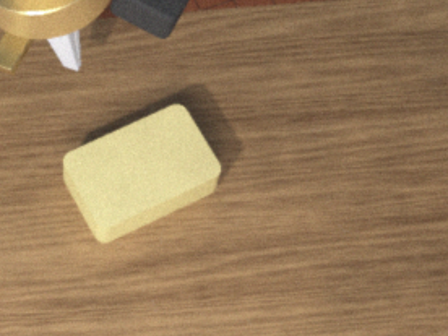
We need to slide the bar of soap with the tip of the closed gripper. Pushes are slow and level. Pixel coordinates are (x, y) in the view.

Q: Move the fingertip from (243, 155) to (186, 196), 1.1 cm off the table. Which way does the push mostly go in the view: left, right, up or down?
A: left

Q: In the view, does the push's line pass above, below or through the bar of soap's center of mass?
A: Below it

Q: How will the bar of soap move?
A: It slides, and turns clockwise by about 20° (seen from above).
